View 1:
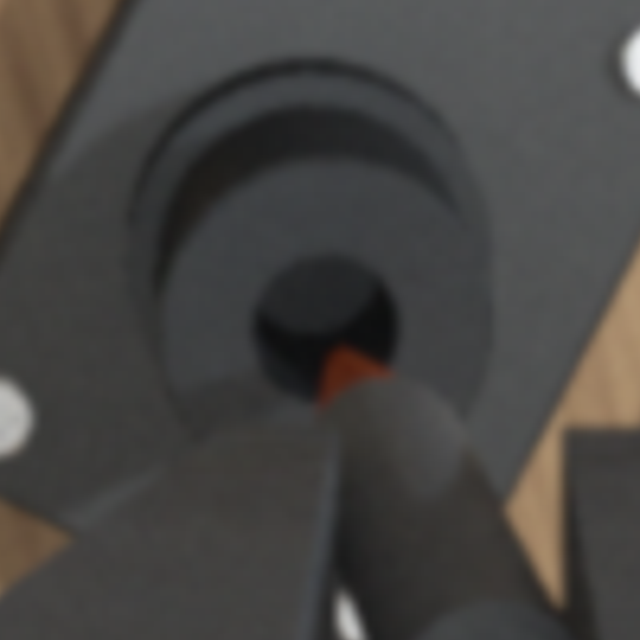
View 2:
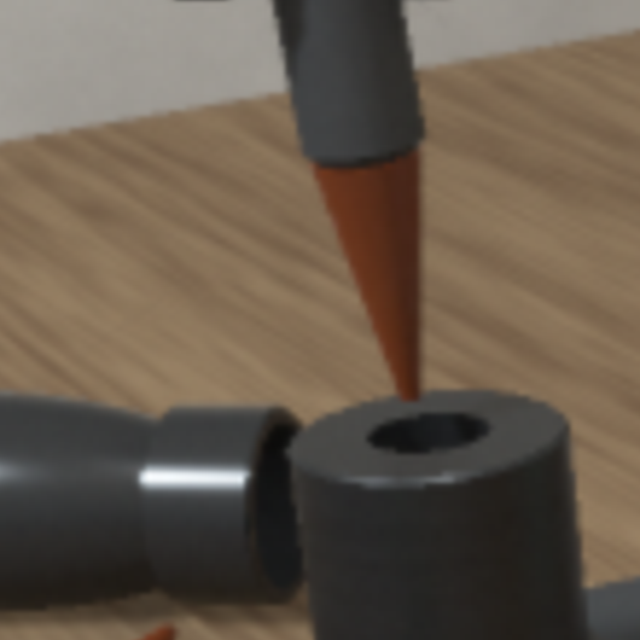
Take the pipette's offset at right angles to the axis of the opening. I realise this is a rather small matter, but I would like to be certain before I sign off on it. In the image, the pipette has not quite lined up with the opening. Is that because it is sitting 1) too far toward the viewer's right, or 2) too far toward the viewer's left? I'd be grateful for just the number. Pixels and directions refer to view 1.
1
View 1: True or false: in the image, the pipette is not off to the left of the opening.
True
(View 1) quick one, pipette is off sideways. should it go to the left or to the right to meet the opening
to the left
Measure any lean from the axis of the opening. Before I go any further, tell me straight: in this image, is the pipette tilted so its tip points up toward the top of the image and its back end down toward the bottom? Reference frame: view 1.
Yes
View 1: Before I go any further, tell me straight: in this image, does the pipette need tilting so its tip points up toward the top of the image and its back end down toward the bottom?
No
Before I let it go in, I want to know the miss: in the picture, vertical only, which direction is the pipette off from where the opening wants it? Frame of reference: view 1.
Down
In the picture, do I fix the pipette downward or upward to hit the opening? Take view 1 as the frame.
Fix it upward in the picture.
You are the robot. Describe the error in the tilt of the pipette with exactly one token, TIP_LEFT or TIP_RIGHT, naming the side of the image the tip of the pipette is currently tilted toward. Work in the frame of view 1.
TIP_LEFT
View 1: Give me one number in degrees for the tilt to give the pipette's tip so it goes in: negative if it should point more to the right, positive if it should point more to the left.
-3.8°
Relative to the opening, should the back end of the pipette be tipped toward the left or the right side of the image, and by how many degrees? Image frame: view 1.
Toward the left side, 3.8 degrees
